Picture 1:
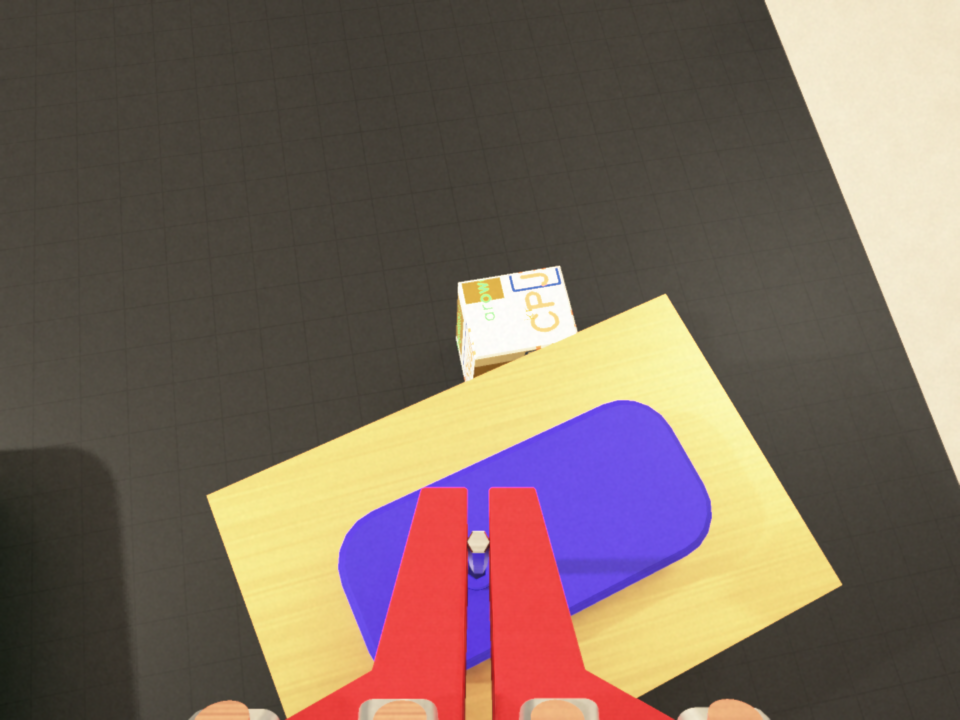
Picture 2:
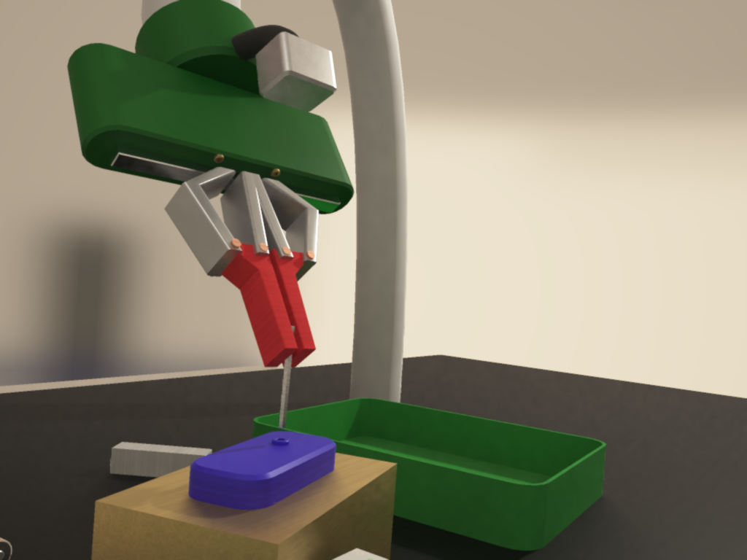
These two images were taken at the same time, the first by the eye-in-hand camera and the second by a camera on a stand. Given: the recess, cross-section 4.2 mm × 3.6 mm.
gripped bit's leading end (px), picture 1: [478, 565]
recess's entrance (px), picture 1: [477, 568]
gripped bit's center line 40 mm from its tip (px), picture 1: [478, 546]
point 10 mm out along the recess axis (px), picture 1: [479, 564]
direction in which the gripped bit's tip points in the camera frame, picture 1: [0.00, 0.32, 0.95]
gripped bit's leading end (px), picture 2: [281, 427]
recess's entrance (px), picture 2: [280, 439]
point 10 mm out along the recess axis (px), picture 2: [282, 417]
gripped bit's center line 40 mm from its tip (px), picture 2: [290, 339]
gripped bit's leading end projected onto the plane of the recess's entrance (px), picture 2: [280, 439]
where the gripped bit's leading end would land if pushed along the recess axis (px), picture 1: [477, 567]
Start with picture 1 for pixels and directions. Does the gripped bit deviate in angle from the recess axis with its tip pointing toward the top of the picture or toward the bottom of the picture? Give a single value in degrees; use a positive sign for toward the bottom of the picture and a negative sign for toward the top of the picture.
-1.2
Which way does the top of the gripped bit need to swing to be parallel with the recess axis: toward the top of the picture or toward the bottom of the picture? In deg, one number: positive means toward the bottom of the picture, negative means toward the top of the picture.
-1.2
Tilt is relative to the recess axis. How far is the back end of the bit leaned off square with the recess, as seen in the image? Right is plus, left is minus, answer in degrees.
-2.4°
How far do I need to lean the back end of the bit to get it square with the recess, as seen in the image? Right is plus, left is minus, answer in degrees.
2.4°
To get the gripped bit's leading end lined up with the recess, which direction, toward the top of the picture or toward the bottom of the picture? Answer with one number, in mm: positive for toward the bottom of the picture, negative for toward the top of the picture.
0.2
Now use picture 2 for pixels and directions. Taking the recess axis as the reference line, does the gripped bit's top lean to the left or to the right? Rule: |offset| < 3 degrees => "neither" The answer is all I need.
neither
